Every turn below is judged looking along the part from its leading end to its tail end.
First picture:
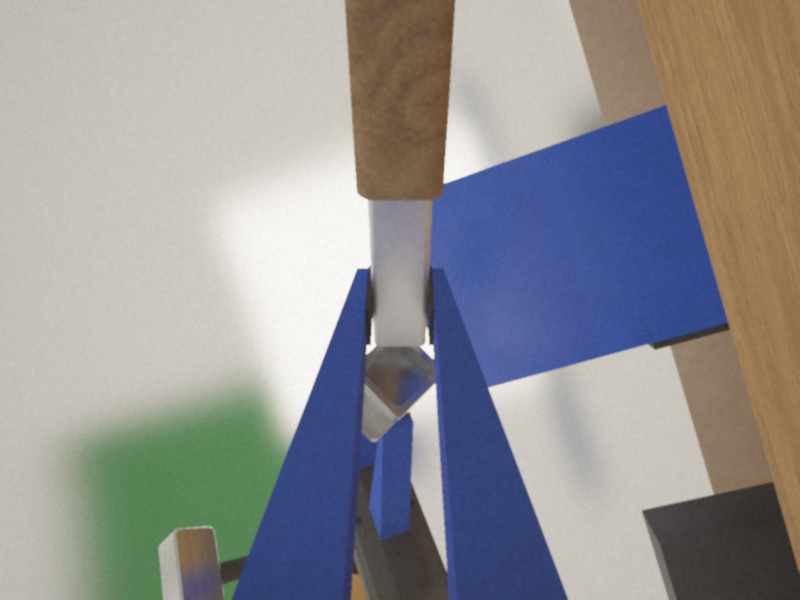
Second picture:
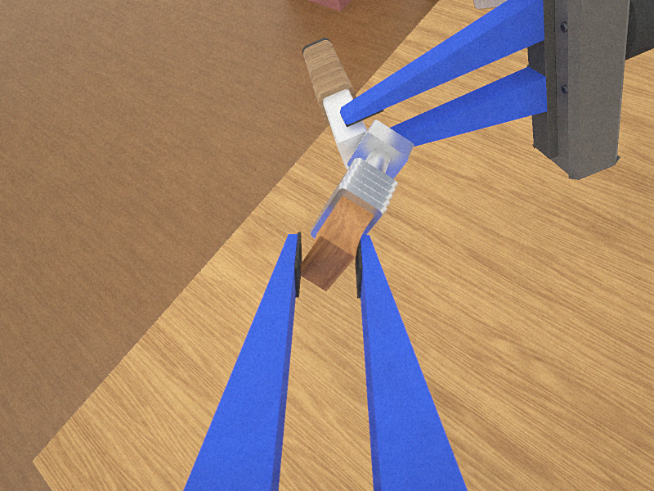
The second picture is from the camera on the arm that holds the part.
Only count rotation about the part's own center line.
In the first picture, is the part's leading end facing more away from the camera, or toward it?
toward
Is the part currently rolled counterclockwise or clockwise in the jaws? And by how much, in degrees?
counterclockwise, 24.6°
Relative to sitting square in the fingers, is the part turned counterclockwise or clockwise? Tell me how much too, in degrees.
counterclockwise, 24.6°
